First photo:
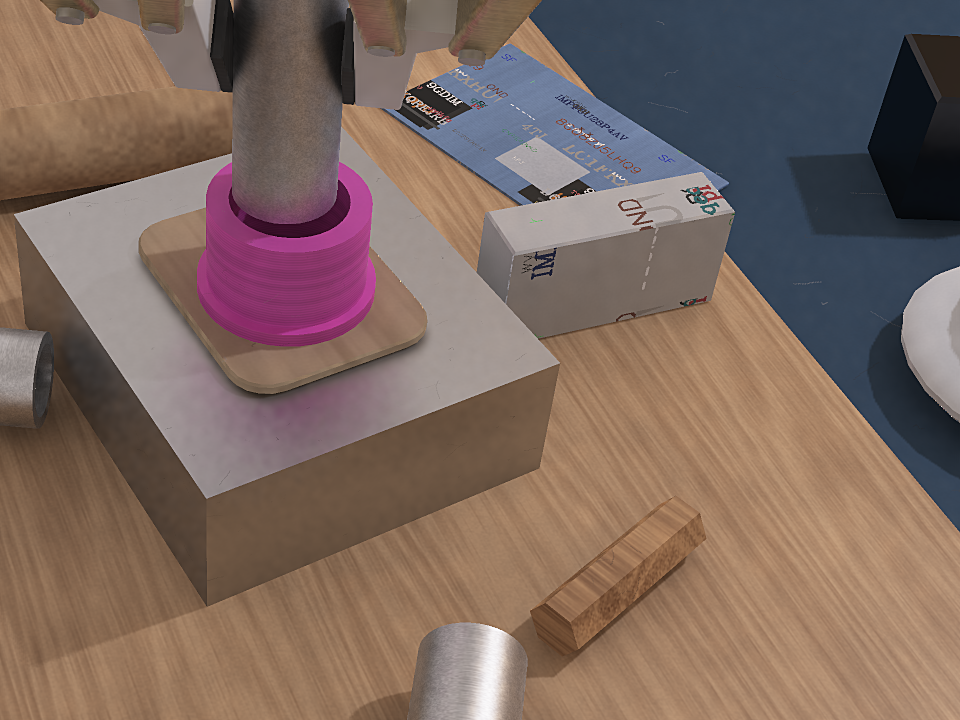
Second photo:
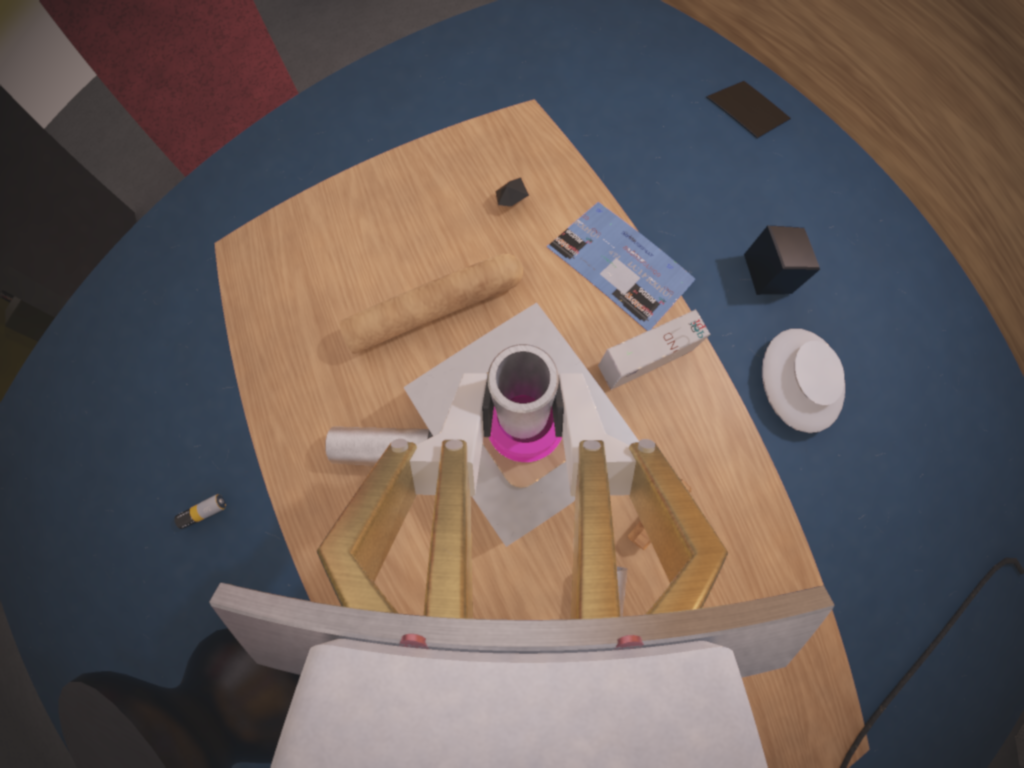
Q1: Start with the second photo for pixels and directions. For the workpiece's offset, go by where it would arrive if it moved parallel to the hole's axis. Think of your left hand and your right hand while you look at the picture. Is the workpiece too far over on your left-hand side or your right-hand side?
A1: It's too far over on the left-hand side.

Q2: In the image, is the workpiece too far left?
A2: Yes

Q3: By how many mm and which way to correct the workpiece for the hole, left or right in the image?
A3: 1.1 mm right
